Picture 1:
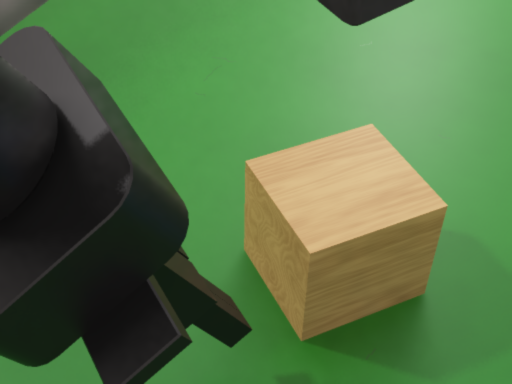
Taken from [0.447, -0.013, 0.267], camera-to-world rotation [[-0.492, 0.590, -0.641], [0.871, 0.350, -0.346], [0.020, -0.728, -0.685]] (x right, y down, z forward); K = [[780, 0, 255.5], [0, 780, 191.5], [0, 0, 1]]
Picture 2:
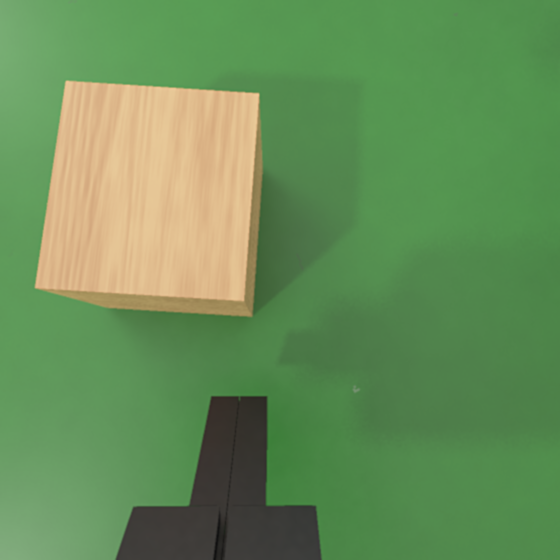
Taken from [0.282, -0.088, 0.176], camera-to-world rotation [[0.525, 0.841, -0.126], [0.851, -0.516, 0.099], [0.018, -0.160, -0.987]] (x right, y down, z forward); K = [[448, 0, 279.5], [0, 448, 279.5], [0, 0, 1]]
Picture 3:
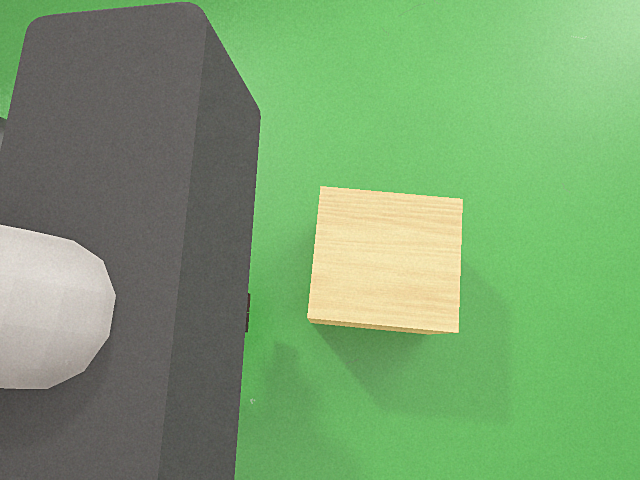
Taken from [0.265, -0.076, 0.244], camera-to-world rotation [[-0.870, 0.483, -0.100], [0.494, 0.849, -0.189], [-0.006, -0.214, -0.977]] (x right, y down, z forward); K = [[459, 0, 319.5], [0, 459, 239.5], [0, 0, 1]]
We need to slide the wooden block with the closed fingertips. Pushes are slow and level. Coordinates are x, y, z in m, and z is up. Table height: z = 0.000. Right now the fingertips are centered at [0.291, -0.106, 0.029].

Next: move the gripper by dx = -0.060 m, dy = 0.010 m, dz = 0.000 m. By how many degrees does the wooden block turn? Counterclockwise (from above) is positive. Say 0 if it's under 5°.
0
